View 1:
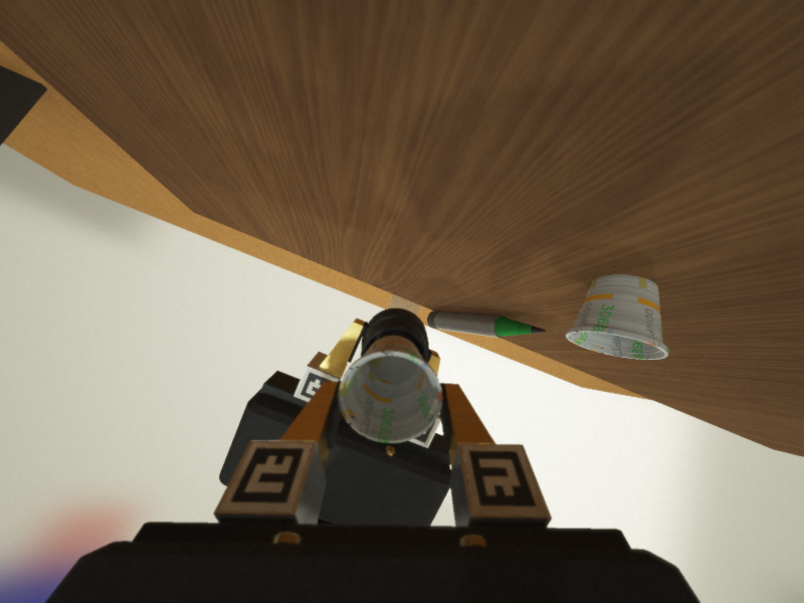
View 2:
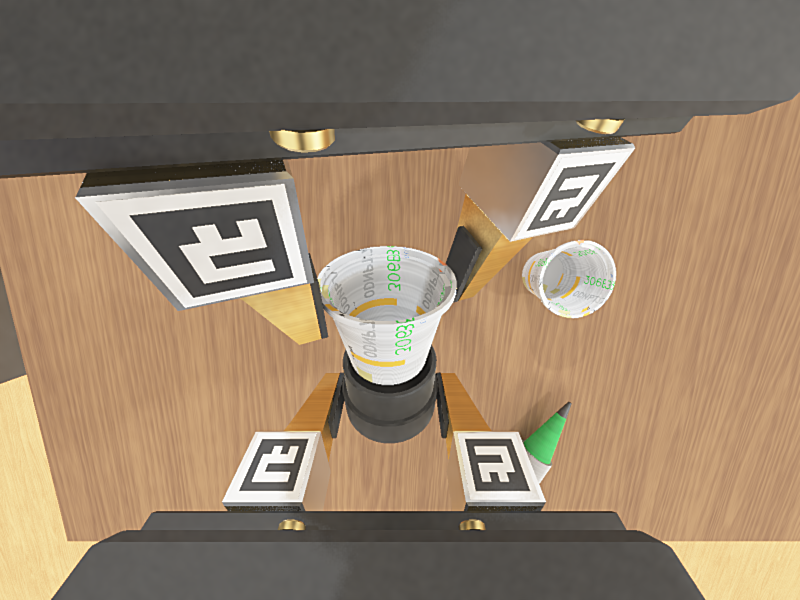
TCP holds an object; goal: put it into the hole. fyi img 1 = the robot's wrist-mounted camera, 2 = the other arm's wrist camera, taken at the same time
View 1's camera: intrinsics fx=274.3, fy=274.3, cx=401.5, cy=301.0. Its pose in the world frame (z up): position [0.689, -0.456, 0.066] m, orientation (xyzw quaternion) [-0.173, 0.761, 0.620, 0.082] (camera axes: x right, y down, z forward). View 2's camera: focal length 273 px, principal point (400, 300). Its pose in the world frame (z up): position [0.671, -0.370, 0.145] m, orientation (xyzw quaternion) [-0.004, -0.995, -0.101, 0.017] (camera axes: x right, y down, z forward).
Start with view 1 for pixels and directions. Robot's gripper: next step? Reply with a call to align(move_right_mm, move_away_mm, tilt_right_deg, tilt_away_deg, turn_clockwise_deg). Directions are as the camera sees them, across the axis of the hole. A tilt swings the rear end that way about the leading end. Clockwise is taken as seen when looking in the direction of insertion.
align(0.4, -0.1, 0, 0, 0)
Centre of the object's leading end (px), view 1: (393, 360)
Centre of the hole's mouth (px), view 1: (394, 358)
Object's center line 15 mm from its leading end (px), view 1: (391, 379)
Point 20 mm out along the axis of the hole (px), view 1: (392, 383)
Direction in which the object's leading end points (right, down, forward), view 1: [0.00, -0.25, 0.97]
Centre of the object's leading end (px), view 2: (388, 352)
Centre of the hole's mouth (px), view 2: (389, 355)
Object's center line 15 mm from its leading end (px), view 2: (387, 316)
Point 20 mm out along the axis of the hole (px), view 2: (388, 306)
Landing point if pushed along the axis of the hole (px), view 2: (388, 356)
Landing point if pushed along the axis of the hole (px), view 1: (393, 359)
